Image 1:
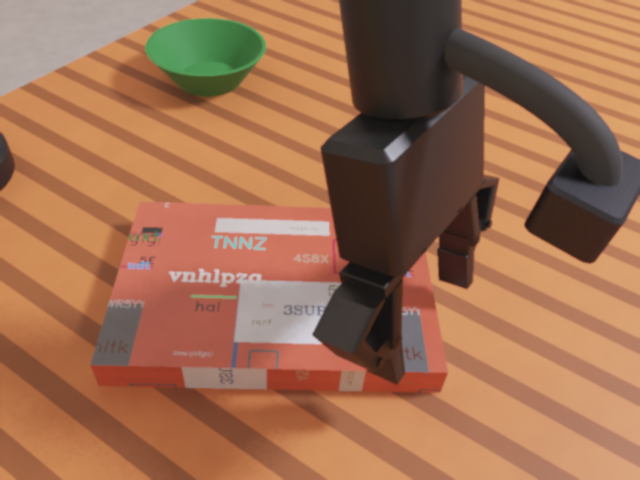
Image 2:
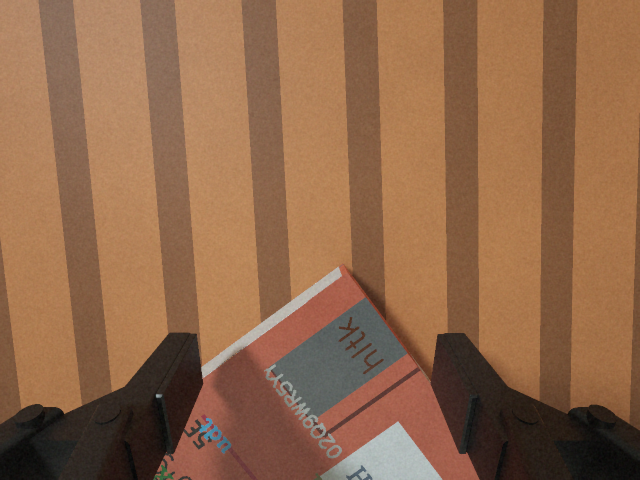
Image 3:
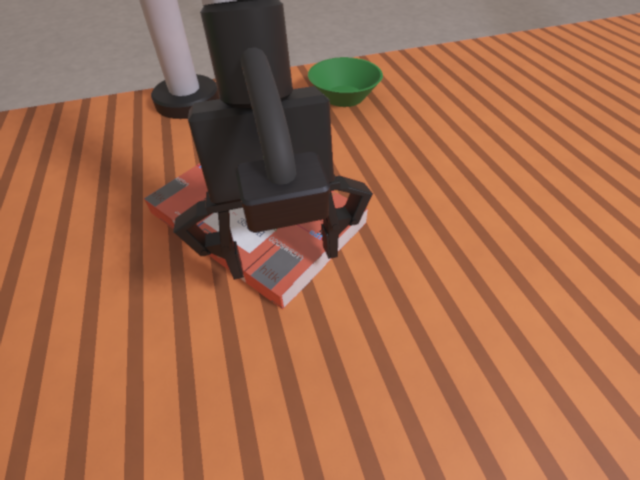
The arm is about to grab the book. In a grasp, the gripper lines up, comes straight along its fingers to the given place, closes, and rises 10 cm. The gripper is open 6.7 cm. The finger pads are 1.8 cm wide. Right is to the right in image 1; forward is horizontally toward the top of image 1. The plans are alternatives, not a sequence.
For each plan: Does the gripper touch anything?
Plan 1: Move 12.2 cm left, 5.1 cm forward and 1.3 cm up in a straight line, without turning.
No
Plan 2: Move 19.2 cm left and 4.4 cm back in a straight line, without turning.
No
